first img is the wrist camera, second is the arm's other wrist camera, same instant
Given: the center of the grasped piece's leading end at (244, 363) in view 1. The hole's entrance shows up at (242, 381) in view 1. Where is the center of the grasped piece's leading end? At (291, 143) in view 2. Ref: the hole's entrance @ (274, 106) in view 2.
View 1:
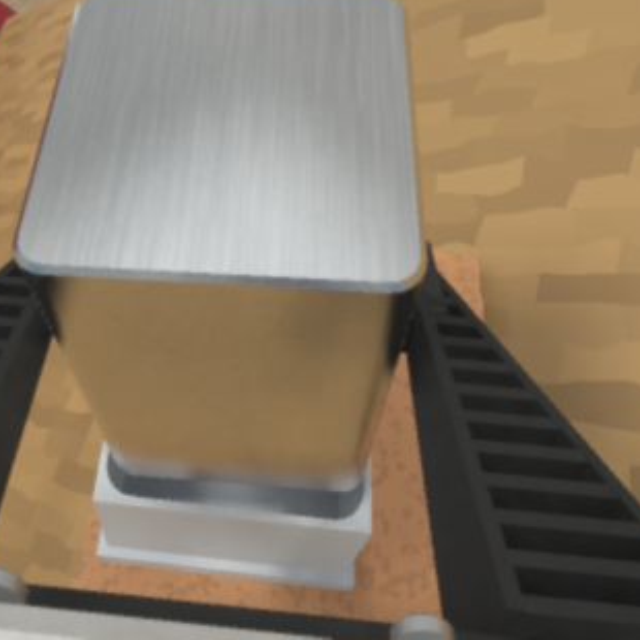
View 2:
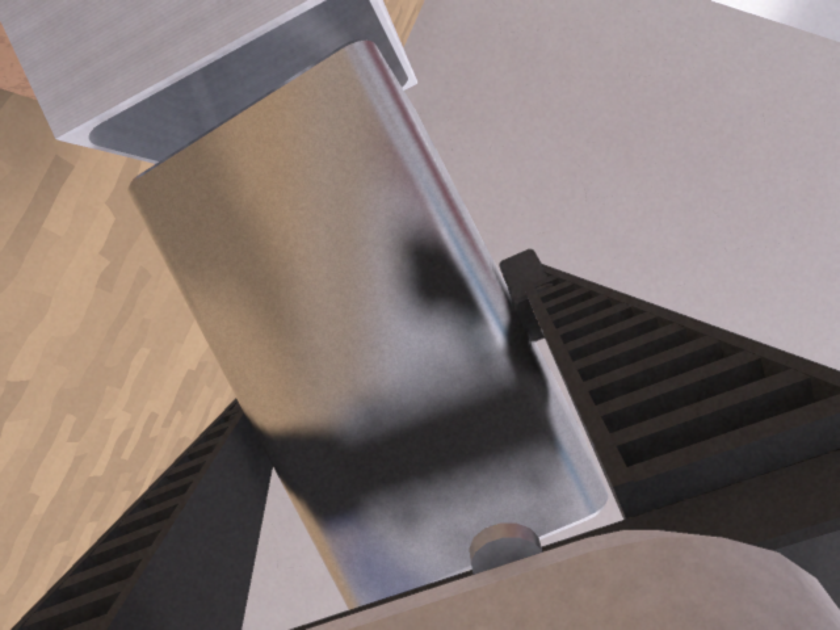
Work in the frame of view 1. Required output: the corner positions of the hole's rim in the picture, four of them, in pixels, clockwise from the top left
(141, 265), (361, 287), (364, 523), (101, 493)
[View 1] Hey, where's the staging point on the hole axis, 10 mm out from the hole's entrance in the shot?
(244, 361)
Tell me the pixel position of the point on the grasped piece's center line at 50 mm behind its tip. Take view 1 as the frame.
(235, 228)
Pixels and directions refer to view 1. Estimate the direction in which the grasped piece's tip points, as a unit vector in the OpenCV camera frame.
[0.06, 0.61, 0.79]
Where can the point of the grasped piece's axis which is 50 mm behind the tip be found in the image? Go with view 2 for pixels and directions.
(415, 380)
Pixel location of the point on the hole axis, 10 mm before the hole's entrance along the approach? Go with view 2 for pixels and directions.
(296, 157)
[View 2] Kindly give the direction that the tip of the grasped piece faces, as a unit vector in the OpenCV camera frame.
[-0.46, -0.89, -0.02]
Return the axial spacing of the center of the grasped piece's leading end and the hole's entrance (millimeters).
7.1 mm
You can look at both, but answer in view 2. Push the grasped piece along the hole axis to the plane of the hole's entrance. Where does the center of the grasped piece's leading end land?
(275, 107)
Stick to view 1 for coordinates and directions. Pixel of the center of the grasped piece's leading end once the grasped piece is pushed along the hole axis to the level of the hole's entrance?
(242, 378)
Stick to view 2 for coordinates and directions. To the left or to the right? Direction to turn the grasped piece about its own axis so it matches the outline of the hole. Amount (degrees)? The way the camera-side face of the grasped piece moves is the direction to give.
right, 1°
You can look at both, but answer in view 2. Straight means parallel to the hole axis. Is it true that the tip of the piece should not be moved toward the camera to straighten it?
No
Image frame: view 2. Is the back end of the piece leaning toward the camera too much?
Yes
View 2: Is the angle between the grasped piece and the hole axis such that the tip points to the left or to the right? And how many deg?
left, 4°
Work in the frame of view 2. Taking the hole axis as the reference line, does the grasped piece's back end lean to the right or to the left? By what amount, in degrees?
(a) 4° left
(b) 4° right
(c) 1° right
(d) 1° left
b
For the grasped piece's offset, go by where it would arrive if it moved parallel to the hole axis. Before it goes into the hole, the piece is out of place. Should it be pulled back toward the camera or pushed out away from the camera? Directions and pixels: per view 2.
Pulled back
